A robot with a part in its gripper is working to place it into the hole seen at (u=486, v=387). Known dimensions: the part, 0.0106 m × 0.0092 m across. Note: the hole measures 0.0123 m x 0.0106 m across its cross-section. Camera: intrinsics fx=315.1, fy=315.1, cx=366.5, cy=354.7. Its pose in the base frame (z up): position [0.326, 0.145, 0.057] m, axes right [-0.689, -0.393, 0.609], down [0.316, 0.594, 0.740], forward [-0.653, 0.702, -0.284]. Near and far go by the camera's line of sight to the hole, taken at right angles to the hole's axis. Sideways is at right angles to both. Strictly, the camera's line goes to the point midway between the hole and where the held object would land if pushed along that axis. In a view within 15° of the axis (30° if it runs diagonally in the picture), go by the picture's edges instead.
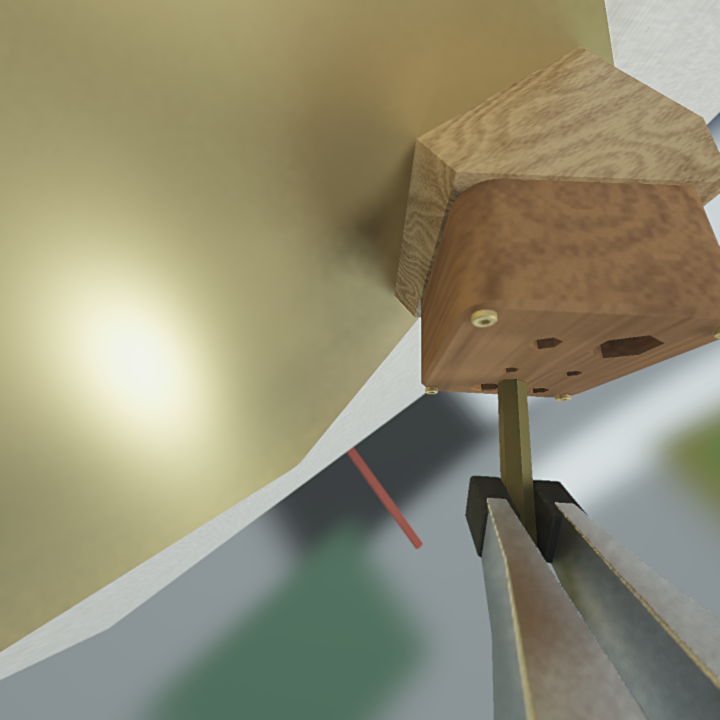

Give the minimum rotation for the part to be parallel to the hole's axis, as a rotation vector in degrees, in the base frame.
[2, -2, -1]
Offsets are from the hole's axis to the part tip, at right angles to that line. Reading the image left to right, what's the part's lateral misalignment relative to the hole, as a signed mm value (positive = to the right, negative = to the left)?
+10 mm
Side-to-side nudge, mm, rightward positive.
-10 mm
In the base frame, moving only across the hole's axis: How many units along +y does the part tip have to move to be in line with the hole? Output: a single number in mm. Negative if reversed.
+12
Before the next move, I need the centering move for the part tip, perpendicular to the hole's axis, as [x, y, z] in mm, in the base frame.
[-1.4, 11.5, -4.0]
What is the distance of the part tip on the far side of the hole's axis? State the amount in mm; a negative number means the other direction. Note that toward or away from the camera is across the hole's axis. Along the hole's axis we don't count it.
-8
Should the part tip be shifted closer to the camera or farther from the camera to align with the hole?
farther
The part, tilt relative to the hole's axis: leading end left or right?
right
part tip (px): [511, 382]
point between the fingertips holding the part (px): [511, 499]
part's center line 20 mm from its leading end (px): [514, 434]
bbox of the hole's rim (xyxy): [472, 383, 501, 390]
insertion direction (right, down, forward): [0.06, -0.93, 0.35]
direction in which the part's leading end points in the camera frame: [0.10, -0.94, 0.33]
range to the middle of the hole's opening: 14.4 cm
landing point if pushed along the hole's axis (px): [511, 381]
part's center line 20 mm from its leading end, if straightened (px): [516, 434]
